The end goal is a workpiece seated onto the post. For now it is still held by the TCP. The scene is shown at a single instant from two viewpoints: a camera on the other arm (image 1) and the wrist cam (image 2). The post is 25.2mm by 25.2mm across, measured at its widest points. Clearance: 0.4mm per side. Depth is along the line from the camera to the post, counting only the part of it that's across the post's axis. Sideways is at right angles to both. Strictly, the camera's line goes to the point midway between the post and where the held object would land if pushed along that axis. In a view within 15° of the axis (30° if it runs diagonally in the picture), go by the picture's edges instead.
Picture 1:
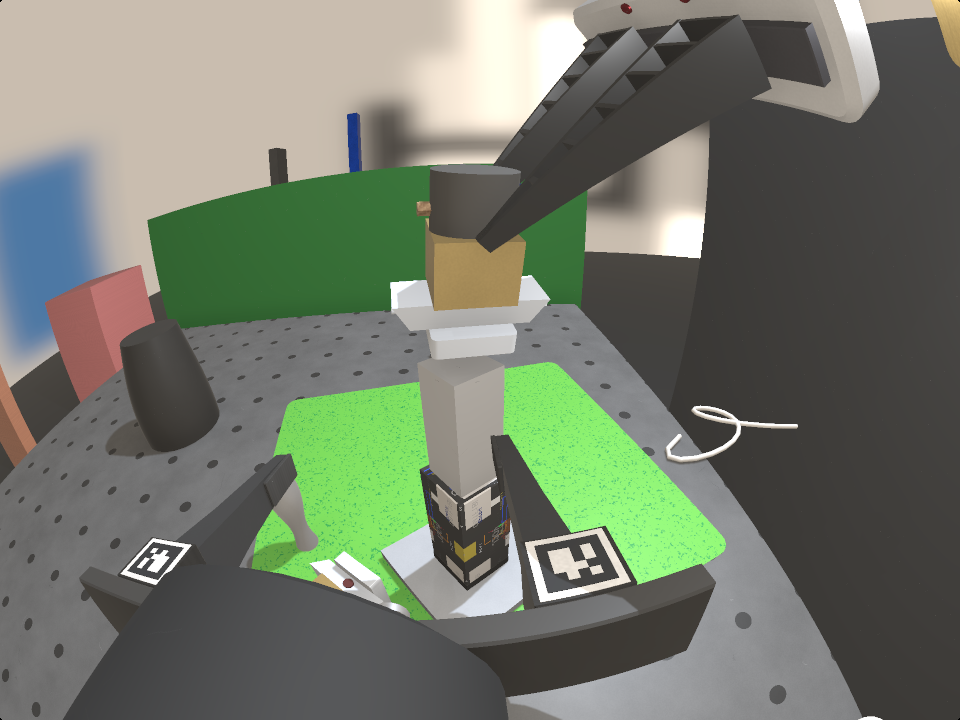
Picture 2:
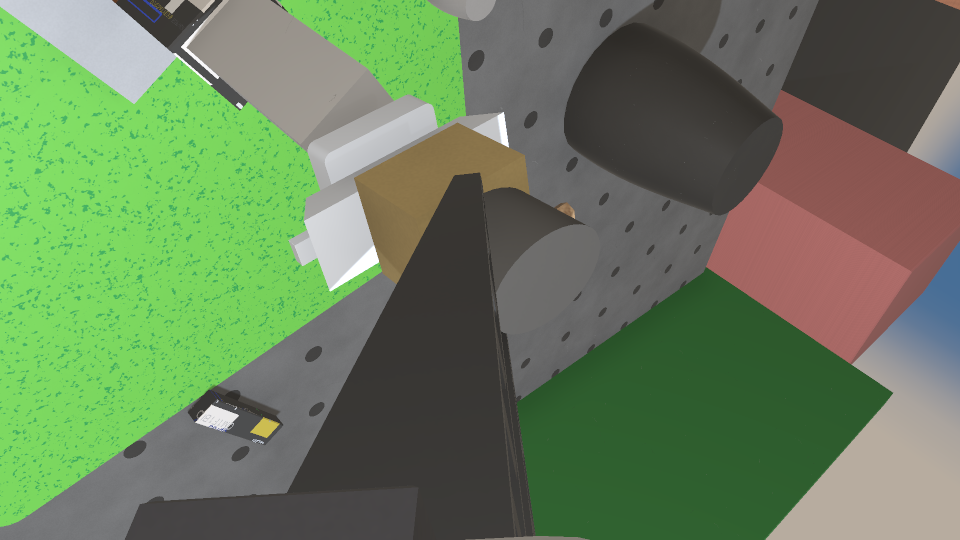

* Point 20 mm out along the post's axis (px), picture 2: [406, 169]
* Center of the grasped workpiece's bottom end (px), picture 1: [466, 333]
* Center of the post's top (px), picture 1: [460, 364]
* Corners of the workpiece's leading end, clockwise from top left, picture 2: [304, 144], [412, 91], [435, 194], [340, 249]
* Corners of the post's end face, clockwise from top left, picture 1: [417, 363], [465, 345], [504, 365], [454, 386]
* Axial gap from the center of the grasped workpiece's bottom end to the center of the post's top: 11 mm
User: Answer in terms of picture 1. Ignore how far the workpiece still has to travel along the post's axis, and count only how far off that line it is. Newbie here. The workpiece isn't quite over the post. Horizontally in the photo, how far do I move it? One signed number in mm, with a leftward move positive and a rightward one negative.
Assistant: +3 mm
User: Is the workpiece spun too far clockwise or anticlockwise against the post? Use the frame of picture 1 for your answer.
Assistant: clockwise
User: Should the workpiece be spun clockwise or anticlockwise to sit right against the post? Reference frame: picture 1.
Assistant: anticlockwise
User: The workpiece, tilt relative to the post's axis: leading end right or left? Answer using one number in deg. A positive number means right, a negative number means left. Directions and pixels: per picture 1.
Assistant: -4
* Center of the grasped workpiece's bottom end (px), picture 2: [375, 171]
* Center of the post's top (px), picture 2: [359, 132]
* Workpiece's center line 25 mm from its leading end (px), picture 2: [432, 207]
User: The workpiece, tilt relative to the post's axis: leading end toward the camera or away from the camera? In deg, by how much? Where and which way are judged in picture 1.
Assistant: 11 degrees away
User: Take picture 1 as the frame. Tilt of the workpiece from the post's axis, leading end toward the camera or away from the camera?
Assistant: Away
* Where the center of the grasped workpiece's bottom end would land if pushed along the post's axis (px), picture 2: [349, 150]
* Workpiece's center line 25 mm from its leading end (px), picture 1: [469, 276]
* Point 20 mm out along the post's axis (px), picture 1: [458, 317]
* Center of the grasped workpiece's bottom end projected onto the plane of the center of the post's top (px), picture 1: [467, 358]
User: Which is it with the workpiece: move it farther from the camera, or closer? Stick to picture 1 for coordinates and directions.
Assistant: Move it closer to the camera, 5 mm.
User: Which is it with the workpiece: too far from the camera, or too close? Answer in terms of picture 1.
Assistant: Too far from the camera, 5 mm.
